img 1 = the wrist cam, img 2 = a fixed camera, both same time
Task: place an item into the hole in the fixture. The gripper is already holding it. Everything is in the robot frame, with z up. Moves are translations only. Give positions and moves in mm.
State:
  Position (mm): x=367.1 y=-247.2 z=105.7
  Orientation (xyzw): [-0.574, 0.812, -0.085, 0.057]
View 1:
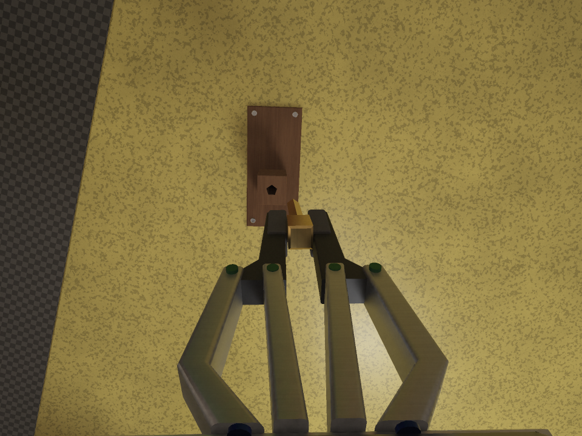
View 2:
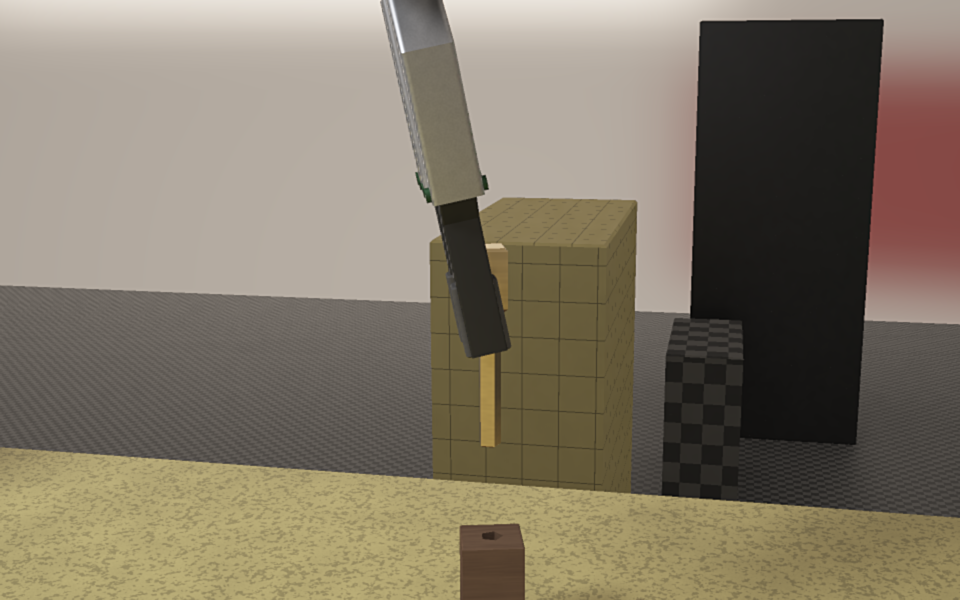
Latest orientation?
[-0.574, 0.812, -0.085, 0.057]
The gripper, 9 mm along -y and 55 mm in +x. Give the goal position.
x=422.1 y=-256.2 z=105.7
